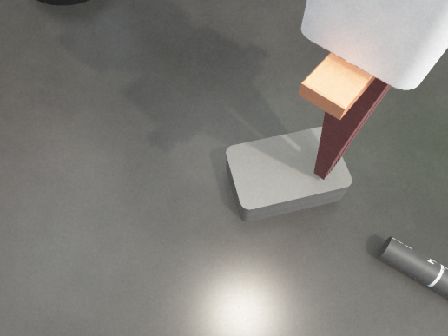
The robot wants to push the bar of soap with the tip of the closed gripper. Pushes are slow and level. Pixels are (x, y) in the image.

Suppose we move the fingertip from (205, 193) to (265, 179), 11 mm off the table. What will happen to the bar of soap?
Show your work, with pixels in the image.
In the image, it goes mostly right.
The center of mass is at (285, 173).
The push's line passes through the center of mass.
Pushing right, through the center of mass, slides it with almost no turn.
Answer: It slides along with almost no turn.
